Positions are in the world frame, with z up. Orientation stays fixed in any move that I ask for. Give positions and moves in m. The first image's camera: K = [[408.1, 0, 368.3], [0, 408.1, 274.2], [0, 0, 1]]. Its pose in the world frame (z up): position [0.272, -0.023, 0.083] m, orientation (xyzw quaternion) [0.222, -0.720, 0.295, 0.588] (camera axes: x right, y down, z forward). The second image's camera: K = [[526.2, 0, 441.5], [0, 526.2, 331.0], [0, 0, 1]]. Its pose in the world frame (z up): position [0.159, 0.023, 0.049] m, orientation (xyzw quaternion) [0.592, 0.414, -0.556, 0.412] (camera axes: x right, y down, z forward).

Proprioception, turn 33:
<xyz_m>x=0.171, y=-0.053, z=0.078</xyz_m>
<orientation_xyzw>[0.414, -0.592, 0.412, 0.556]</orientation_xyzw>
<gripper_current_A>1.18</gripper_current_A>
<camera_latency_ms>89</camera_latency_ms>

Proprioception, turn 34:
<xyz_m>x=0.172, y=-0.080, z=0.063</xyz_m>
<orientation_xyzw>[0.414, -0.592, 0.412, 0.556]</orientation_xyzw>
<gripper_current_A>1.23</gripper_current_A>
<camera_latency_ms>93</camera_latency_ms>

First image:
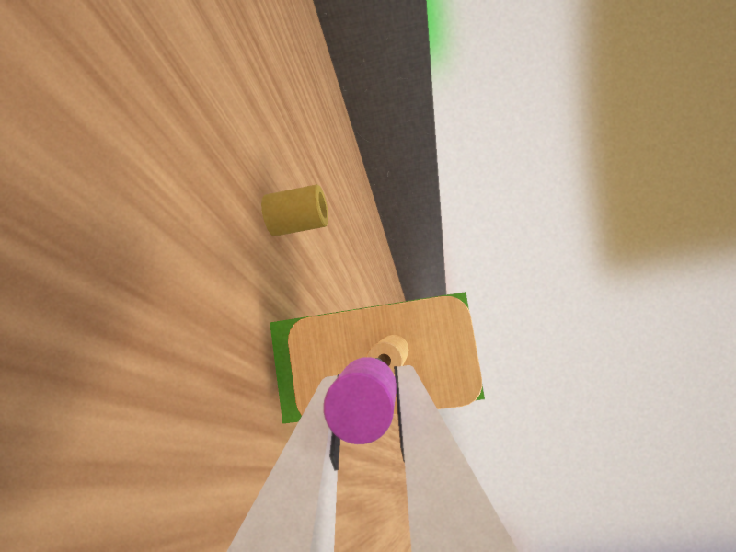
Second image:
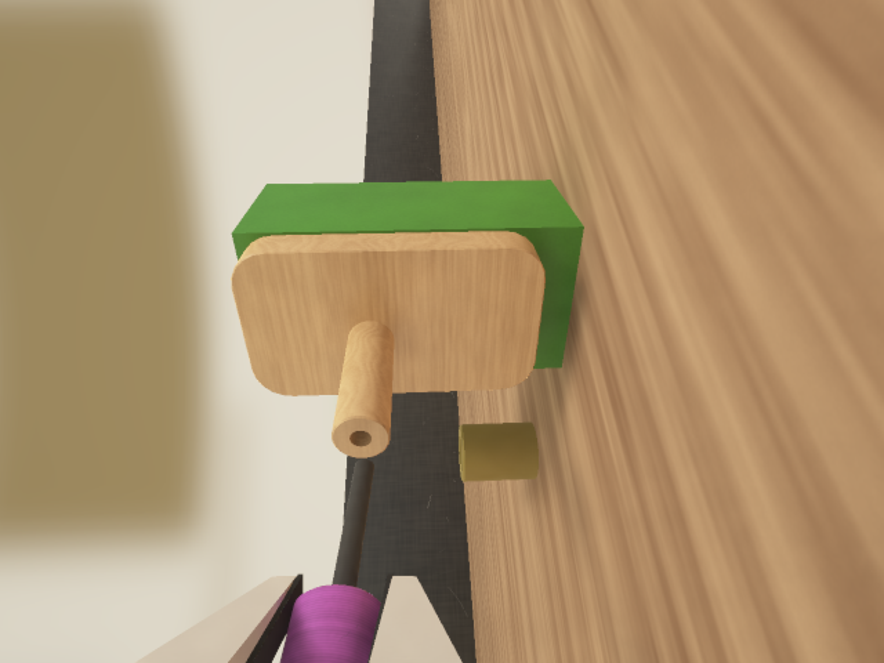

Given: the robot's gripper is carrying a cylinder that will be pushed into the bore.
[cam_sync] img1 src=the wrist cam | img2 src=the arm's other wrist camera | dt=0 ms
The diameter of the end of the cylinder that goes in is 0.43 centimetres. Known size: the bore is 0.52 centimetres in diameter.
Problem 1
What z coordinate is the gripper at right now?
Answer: 0.063 m

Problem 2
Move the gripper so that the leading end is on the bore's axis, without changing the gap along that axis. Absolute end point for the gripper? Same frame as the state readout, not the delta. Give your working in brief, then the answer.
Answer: Now at x=0.172, y=-0.080, z=0.063
Move by x=0.000, y=0.000, z=0.002
x: 0.172 + 0.000 = 0.172
y: -0.080 + 0.000 = -0.080
z: 0.063 + 0.002 = 0.065
So: x=0.172, y=-0.080, z=0.065
